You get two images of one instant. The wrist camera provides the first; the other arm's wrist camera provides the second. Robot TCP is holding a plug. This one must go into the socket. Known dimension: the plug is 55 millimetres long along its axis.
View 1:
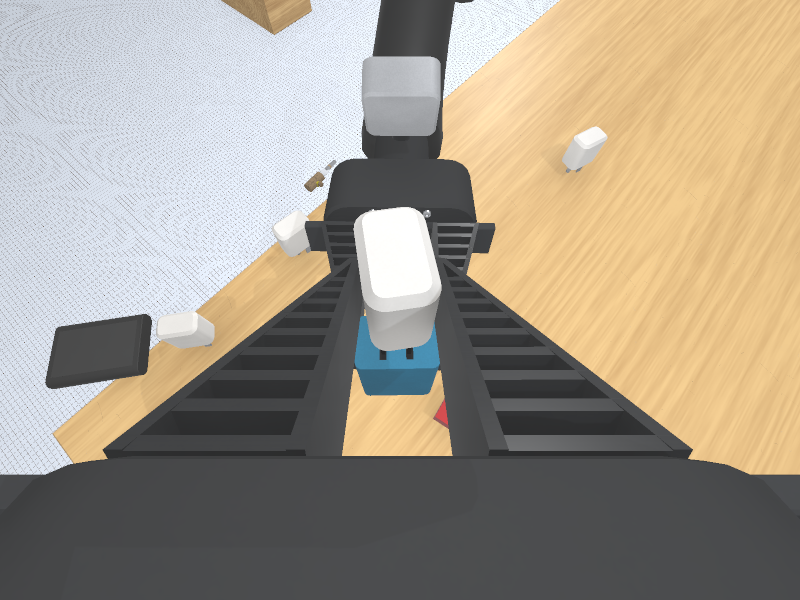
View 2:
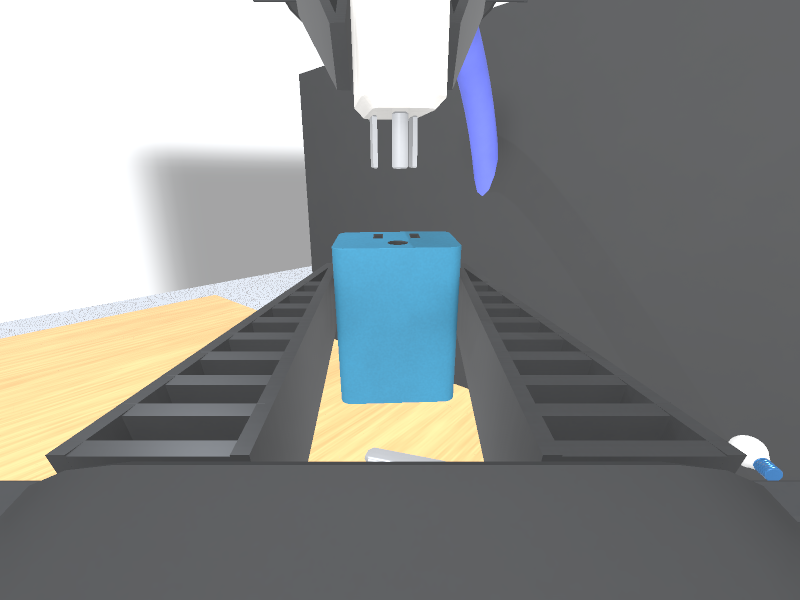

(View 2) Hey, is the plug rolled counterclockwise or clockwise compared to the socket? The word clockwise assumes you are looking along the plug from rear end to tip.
counterclockwise

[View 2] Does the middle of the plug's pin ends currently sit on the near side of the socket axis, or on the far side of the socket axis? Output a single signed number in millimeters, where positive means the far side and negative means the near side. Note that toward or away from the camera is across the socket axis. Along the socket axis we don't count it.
0
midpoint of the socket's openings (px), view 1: (396, 341)
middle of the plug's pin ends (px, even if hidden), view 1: (396, 322)
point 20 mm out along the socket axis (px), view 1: (395, 325)
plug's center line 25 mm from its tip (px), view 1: (395, 295)
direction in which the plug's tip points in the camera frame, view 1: [0.00, 0.46, 0.89]
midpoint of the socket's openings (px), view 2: (397, 239)
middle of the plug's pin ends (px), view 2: (396, 168)
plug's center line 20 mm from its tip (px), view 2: (396, 96)
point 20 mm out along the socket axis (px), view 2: (396, 176)
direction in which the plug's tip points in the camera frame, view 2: [0.01, 0.94, 0.34]
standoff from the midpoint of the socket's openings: 22 mm
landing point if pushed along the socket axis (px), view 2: (396, 239)
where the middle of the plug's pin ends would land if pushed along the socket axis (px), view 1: (396, 340)

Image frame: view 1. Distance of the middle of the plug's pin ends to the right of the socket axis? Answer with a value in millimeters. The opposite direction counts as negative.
0
